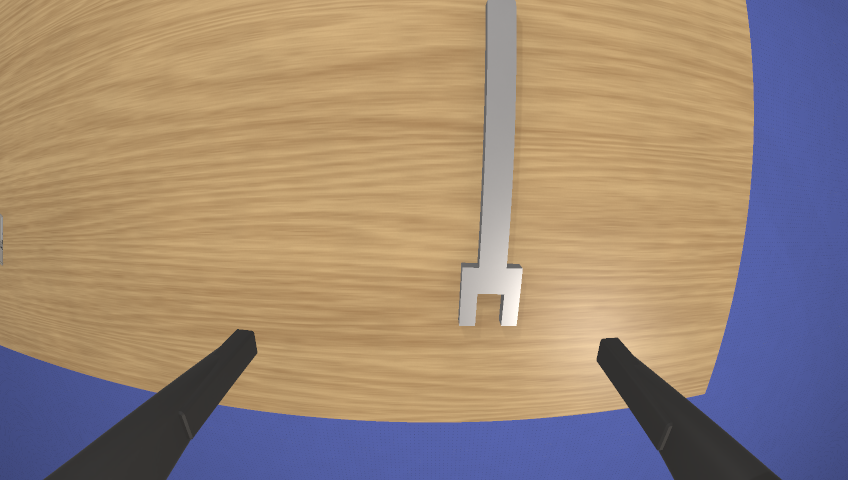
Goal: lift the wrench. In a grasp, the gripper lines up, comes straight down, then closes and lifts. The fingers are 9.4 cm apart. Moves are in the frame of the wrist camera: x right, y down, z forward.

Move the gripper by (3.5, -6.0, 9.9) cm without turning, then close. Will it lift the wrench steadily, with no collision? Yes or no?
Yes

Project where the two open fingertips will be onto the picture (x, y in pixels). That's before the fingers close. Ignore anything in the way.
(402, 177) and (579, 184)
